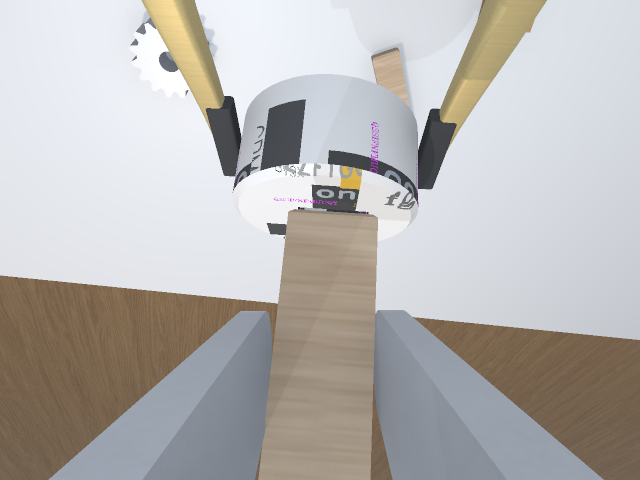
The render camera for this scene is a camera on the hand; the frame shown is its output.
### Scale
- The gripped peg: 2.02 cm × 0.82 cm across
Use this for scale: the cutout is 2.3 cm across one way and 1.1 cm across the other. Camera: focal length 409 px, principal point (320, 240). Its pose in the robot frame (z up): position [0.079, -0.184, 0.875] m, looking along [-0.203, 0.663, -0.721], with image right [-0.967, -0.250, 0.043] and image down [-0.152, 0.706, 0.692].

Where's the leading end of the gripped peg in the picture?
(332, 216)

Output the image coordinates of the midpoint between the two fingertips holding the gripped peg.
(322, 349)

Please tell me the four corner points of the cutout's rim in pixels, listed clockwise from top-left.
(297, 207), (368, 211), (365, 224), (299, 220)

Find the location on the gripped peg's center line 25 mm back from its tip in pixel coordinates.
(325, 323)

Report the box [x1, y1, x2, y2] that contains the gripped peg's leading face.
[294, 209, 372, 224]

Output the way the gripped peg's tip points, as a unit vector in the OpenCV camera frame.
[0.08, -0.94, 0.34]

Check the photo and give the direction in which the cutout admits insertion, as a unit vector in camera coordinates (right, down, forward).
[0.08, -0.94, 0.34]

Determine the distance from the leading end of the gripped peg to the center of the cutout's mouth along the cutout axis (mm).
16.5

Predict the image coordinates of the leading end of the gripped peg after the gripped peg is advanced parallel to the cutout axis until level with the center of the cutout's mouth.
(337, 156)

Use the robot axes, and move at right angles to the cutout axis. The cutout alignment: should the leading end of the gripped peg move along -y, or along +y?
+y

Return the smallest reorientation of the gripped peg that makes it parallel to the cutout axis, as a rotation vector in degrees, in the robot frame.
[0, 0, 0]

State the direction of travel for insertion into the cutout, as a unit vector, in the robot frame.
[0.00, -0.45, -0.89]

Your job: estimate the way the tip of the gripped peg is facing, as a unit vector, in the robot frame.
[0.00, -0.45, -0.89]

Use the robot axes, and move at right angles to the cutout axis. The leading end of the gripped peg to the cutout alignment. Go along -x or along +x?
-x

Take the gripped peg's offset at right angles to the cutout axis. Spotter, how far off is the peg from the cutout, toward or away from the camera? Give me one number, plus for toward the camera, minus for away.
+37.7 mm

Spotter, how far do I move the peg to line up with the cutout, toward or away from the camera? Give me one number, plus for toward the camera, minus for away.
-37.7 mm
